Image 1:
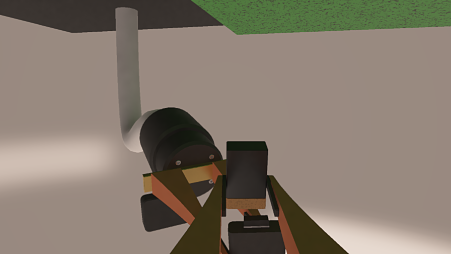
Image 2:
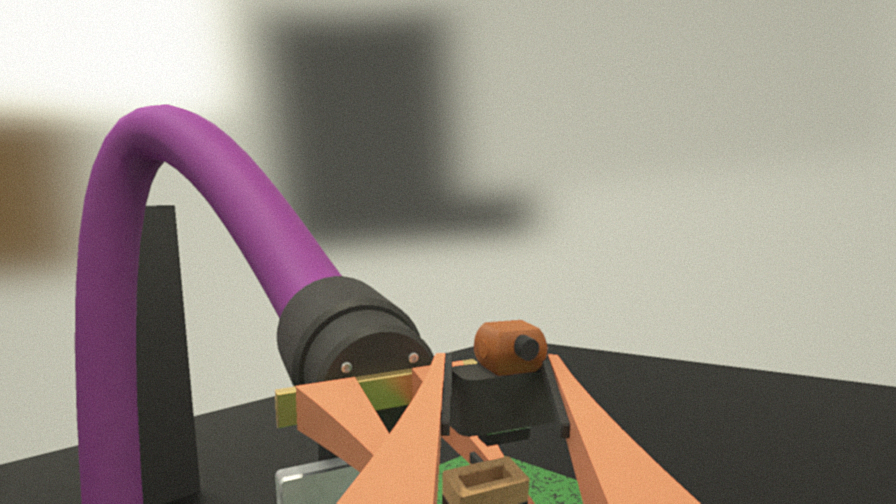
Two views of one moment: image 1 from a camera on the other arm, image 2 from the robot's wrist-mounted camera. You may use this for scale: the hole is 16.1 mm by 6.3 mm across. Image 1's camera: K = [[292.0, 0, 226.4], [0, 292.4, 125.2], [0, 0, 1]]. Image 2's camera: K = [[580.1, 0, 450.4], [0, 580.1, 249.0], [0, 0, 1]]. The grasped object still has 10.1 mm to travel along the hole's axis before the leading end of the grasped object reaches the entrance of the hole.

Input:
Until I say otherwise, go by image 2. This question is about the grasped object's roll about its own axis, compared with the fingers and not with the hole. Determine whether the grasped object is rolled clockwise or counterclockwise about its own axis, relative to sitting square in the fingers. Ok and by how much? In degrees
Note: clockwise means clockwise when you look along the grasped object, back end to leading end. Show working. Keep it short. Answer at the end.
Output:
Across its leading end, its midline runs from [482, 442] to [523, 435]
Square in the fingers, that would run from [479, 437] to [527, 440]
So it's rolled about 27° counterclockwise
Answer: counterclockwise, 27°
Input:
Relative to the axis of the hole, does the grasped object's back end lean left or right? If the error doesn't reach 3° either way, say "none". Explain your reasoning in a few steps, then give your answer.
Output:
Leading end at [503, 439]
30 mm back along its center line: [509, 348]
If it were straight, that would be at [507, 350]
The difference has a component of 2.1 px right
At about 3.26 px/mm, that's 2.1 / 3.26 = 0.6 mm
Its back end leans asin(0.6 / 30) = 1° that way, so its leading end points left
Answer: none
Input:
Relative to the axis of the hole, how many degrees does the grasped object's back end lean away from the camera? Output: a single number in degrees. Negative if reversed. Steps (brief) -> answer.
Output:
Leading end at [503, 439]
30 mm back along its center line: [509, 348]
If it were straight, that would be at [507, 350]
The difference has a component of 2.8 px farther from the camera
At about 1.22 px/mm, that's 2.8 / 1.22 = 2.3 mm
Its back end leans asin(2.3 / 30) = 4° that way, so its leading end points closer to the camera
Answer: 4
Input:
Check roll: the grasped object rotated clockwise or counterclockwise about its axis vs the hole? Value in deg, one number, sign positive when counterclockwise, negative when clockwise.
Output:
2
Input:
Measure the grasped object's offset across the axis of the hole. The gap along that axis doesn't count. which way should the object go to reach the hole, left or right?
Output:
left
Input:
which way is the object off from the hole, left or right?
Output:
right
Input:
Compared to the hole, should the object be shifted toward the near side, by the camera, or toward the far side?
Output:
Toward the near side, 5.1 mm.
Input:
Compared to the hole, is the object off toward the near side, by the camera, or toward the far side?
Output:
Toward the far side, 5.1 mm.
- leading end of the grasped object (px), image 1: [255, 217]
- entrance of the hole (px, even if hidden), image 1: [245, 202]
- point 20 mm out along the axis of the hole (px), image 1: [244, 228]
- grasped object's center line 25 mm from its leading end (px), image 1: [257, 251]
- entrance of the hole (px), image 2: [485, 475]
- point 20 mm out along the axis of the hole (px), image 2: [488, 417]
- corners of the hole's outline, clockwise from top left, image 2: [458, 475], [503, 464], [513, 475], [466, 487]
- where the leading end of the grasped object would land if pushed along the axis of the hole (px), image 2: [502, 467]
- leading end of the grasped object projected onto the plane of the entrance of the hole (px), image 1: [256, 204]
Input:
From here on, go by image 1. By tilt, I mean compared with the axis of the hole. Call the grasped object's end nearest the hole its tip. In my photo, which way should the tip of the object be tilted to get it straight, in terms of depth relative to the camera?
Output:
Toward the camera
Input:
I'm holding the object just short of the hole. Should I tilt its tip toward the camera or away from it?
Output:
Toward the camera.
